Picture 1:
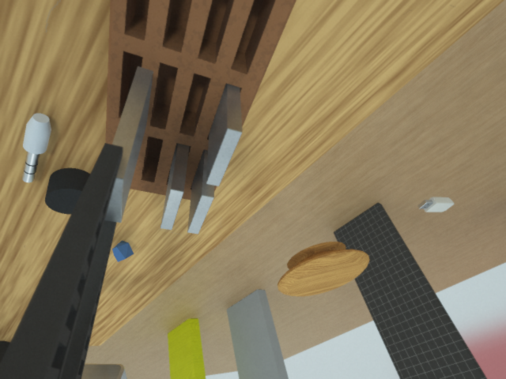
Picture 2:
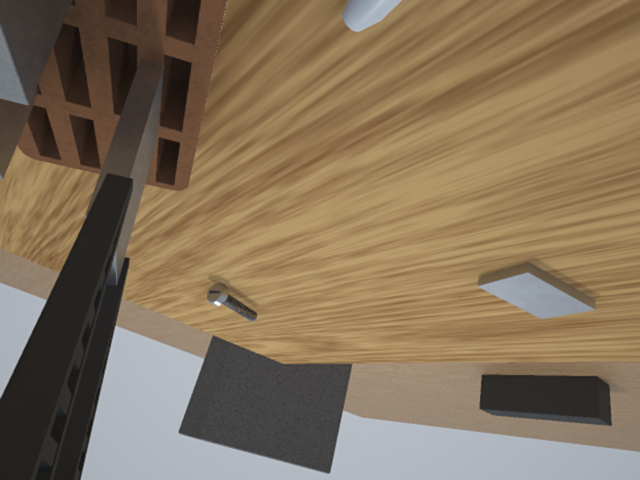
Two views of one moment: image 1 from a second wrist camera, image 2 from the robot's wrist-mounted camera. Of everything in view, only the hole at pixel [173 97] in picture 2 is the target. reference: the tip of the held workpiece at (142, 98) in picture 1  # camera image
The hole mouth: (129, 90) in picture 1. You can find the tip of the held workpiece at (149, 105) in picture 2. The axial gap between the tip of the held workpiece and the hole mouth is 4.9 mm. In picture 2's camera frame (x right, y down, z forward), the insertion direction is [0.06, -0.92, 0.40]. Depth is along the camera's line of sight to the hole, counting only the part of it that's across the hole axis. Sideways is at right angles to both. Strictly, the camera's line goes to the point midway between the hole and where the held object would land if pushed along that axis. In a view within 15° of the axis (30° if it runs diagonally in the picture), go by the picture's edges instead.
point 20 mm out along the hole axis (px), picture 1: (119, 115)
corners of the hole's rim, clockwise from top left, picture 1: (123, 51), (142, 57), (135, 122), (118, 118)
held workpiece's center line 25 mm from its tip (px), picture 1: (130, 139)
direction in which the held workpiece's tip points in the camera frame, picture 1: [0.00, -0.84, 0.54]
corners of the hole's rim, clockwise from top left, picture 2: (163, 54), (191, 63), (181, 131), (159, 125)
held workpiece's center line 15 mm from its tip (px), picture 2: (138, 140)
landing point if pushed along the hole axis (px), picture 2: (152, 93)
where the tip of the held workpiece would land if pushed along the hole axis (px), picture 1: (144, 92)

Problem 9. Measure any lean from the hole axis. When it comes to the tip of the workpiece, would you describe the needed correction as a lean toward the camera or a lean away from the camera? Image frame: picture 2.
Toward

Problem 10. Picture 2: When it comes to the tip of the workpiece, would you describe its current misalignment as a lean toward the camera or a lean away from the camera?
Away
